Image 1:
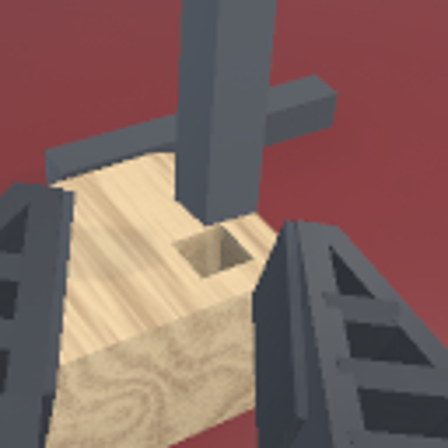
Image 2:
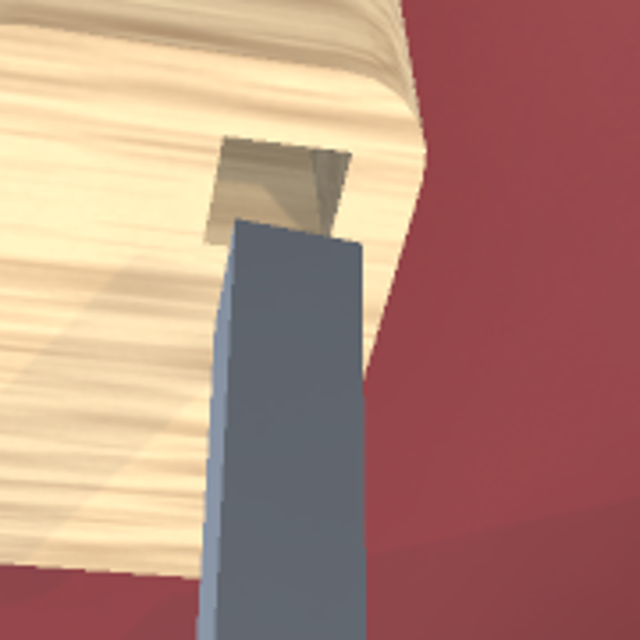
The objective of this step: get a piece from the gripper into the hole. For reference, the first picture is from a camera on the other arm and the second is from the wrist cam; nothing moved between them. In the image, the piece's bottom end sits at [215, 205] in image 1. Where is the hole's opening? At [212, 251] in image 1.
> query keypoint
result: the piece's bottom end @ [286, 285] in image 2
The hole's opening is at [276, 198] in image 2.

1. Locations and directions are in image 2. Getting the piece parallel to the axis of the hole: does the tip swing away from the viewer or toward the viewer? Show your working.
If it were straight, the piece would be seen about 41° from end-on
It's seen about 35° from end-on
Its back end leans 41 - 35 = 6° toward the viewer, so its tip points away from the viewer
Final answer: toward
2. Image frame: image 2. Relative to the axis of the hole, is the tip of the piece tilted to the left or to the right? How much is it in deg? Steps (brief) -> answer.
Tip at [286, 285]
30 mm back along its center line: [279, 600]
If it were straight, that would be at [329, 635]
The difference has a component of 44.7 px to the left
At about 16.91 px/mm, that's 44.7 / 16.91 = 2.6 mm
Its back end leans asin(2.6 / 30) = 5° that way, so its tip points to the right
Final answer: right, 5°
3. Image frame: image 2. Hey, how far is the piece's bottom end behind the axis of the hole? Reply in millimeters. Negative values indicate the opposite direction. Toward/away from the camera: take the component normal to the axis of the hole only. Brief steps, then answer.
Image 2: tip at [286, 285], hole at [276, 198]
Image 1: tip at [215, 205], hole at [212, 251]
Let g be the gap along the axis, d the offset away from image 2's camera, and s the offset to the right in image 2
s ≈ 0.0 mm
In image 2 it looks 5.4 mm out along the axis: 0.63 g + 0.77 d = 5.4
In image 1 it looks 6.4 mm out along the axis: 0.75 g - 0.51 d - 0.42 s = 6.4
Solving: g = 8.5 mm, d = 0.0 mm
Final answer: 0.0
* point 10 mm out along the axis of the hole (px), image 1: [215, 197]
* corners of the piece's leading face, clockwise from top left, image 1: [174, 199], [224, 186], [257, 212], [205, 227]
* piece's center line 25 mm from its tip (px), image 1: [226, 34]
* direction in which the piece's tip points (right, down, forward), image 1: [-0.06, 0.81, 0.58]
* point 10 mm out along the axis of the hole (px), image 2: [288, 300]
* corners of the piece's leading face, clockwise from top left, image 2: [235, 218], [361, 242], [335, 348], [214, 326]
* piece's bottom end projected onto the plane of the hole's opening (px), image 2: [276, 199]
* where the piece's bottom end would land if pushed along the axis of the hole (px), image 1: [212, 251]
